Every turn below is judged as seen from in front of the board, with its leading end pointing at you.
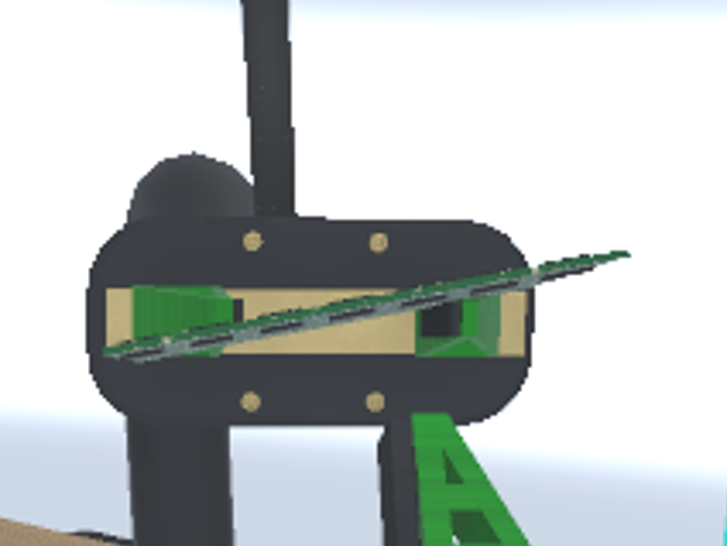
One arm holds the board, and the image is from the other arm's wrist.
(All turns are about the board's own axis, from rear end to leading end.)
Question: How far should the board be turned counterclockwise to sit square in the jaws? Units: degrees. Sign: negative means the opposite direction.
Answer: -11
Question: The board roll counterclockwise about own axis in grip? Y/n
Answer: yes
